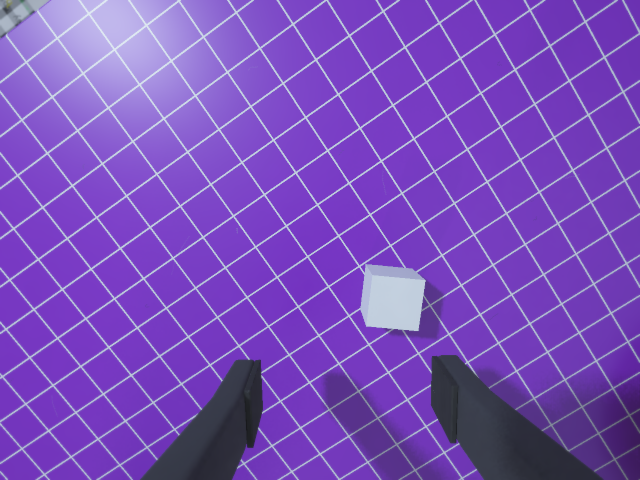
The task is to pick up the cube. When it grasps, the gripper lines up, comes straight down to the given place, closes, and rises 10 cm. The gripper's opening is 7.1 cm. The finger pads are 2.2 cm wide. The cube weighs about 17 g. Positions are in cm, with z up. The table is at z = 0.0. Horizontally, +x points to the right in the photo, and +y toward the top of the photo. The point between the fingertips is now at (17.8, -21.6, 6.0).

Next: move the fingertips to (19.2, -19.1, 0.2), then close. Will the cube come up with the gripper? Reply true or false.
true
